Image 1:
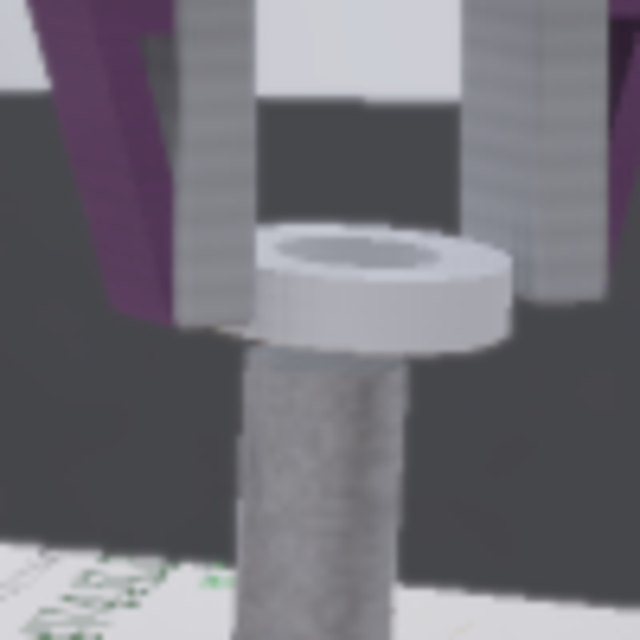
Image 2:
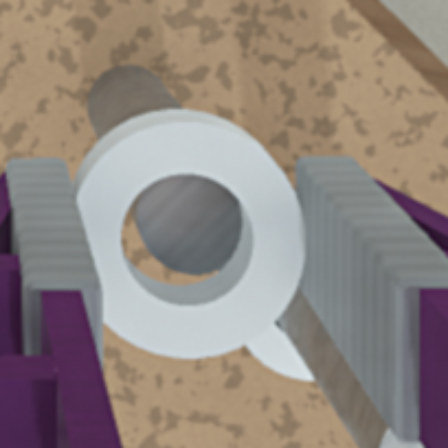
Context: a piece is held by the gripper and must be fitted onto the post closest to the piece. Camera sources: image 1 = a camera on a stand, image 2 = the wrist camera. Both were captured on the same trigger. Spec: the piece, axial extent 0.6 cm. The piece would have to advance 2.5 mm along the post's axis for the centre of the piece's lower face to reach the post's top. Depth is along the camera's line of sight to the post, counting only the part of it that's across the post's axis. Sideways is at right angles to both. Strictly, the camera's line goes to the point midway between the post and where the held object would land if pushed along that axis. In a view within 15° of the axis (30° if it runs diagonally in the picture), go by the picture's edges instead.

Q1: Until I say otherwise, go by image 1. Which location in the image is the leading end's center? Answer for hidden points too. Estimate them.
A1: (354, 325)
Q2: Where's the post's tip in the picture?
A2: (326, 357)
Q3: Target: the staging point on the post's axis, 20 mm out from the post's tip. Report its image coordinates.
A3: (340, 101)
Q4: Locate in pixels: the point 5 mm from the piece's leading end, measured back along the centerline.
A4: (358, 261)
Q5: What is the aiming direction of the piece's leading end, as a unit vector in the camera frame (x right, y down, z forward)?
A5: [-0.07, 0.98, 0.19]
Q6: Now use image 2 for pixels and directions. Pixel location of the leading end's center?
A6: (178, 221)
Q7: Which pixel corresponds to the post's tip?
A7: (194, 216)
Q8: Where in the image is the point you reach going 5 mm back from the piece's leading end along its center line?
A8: (185, 237)
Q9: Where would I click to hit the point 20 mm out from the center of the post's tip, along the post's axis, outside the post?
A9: (234, 282)
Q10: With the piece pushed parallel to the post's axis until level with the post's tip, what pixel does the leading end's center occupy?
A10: (174, 214)
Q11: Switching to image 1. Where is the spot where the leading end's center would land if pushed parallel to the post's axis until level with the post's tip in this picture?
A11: (353, 356)
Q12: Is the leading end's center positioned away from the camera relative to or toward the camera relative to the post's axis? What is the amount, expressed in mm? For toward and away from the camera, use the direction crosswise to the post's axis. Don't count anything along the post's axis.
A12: Away, 1 mm
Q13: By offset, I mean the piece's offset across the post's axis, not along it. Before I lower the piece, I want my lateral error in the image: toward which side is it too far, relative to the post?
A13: The right.
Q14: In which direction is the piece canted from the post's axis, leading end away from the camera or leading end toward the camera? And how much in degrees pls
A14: Toward, 1°
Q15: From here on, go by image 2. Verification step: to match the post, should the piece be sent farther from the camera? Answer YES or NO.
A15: YES
